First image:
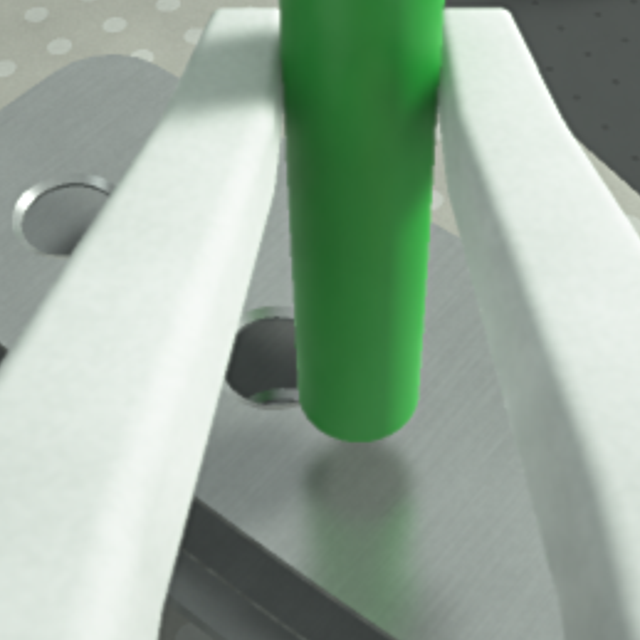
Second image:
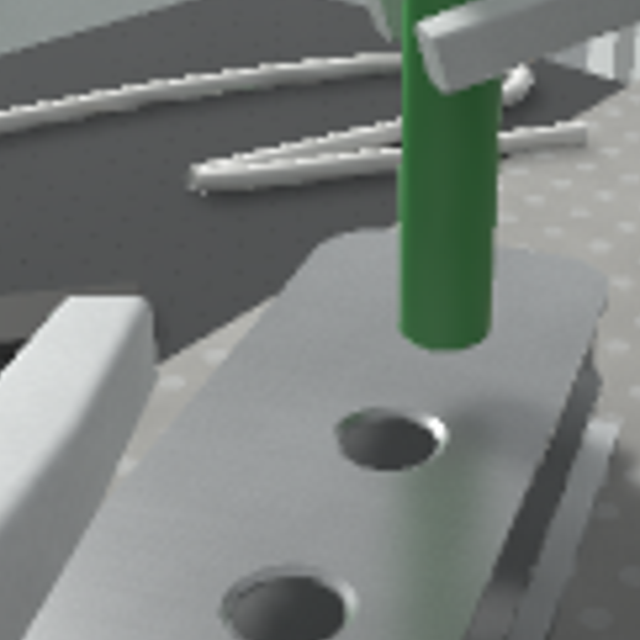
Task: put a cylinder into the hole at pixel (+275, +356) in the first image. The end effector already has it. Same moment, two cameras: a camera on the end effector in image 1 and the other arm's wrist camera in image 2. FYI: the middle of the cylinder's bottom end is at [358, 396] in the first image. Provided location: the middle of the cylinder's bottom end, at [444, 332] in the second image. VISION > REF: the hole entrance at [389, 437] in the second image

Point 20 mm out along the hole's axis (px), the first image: [268, 265]
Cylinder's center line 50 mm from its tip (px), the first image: [360, 118]
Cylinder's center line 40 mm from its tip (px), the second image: [451, 104]
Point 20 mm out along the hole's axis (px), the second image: [388, 328]
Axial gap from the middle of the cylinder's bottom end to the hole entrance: 10 mm
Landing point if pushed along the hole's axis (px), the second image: [443, 384]
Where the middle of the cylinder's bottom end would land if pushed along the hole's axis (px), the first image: [358, 439]
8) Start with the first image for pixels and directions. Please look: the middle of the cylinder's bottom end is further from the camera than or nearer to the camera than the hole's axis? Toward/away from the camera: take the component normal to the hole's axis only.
Nearer
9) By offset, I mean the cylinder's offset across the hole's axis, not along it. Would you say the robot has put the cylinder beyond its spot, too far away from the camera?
No
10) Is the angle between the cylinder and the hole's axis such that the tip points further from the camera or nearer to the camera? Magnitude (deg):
Further, 0.8 deg
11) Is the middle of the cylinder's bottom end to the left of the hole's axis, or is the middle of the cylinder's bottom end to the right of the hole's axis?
Right
